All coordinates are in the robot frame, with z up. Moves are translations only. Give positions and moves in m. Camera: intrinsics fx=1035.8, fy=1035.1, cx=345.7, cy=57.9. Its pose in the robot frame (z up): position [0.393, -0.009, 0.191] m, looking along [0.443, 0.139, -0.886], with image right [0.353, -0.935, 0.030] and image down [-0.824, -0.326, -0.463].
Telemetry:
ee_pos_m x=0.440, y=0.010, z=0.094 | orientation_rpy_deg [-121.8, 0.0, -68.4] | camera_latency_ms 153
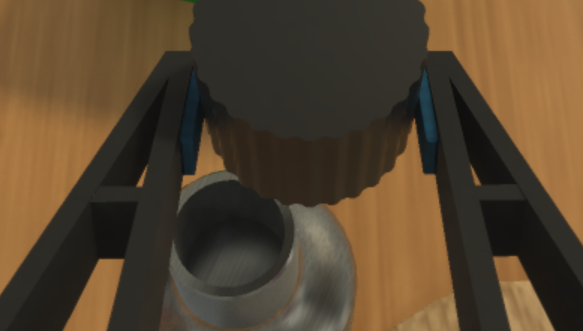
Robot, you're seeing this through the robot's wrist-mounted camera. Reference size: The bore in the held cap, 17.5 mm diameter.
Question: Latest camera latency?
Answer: 153 ms
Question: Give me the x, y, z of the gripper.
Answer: x=0.440, y=0.010, z=0.094
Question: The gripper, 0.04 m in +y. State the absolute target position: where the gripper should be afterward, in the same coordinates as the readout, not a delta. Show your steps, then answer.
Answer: Now at x=0.440, y=0.010, z=0.094
Move by x=0.000, y=0.040, z=0.000
x: 0.440 + 0.000 = 0.440
y: 0.010 + 0.040 = 0.050
z: 0.094 + 0.000 = 0.094
Answer: x=0.440, y=0.050, z=0.094
